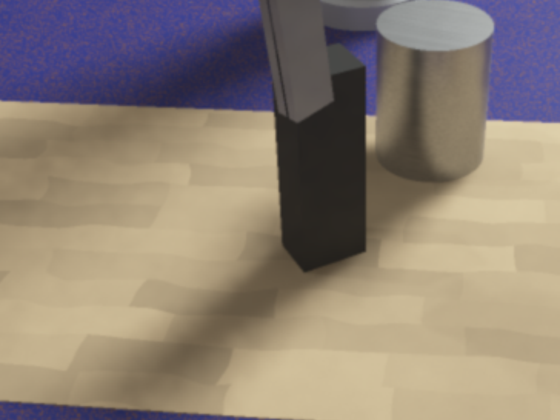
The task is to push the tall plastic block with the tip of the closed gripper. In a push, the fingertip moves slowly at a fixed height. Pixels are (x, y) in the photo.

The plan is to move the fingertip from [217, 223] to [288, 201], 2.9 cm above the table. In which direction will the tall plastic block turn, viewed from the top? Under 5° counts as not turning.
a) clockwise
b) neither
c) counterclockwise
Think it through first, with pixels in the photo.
In the photo, it goes mostly right.
The center of mass is at [321, 161]. Projected to the push's height, it's at [322, 201].
The push's line passes above the center of mass.
Pushing right, above the center of mass, turns it clockwise.
Answer: a
